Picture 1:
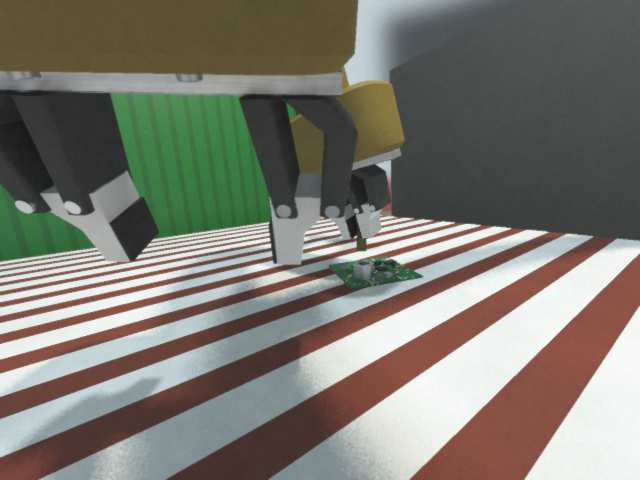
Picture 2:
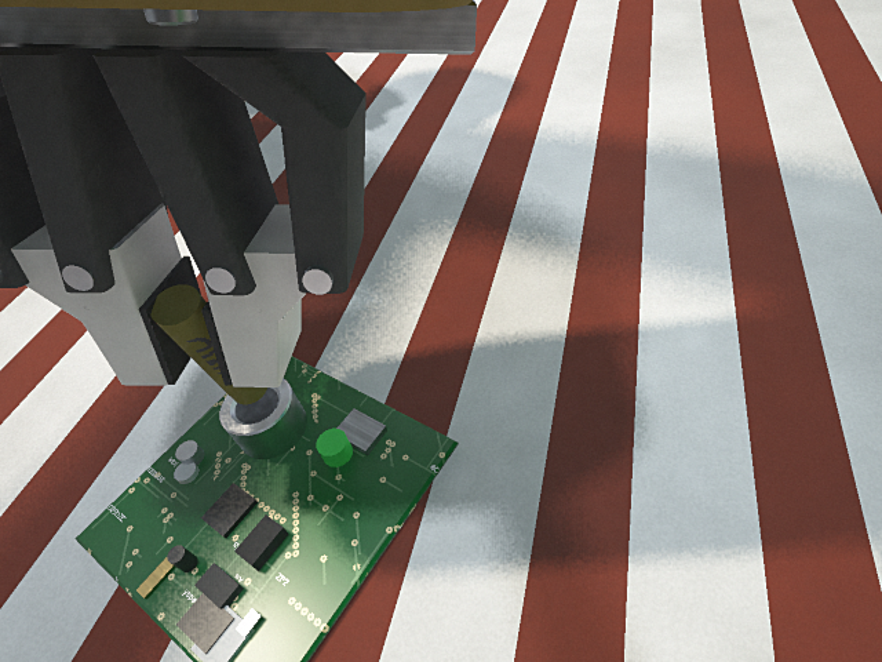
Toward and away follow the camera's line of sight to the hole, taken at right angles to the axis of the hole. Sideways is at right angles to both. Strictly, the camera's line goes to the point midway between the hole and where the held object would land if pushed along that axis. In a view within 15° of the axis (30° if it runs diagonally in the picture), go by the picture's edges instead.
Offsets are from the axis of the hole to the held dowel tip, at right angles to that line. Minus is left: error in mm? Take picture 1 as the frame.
-1.3 mm
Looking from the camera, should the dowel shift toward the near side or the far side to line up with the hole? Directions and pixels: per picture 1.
Near side
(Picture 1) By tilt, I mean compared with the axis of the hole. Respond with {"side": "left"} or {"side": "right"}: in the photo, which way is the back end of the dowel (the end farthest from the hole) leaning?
{"side": "right"}
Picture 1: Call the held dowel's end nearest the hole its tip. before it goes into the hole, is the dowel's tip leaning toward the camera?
yes
